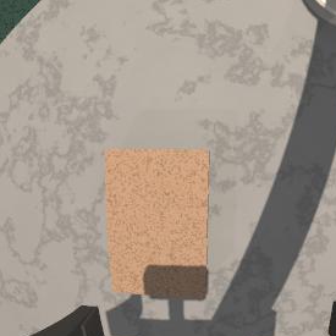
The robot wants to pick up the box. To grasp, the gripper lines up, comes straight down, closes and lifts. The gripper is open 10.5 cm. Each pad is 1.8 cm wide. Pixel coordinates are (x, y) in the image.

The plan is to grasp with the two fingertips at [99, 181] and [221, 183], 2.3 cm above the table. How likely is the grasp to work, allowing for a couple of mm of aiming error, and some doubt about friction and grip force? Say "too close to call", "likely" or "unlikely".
likely
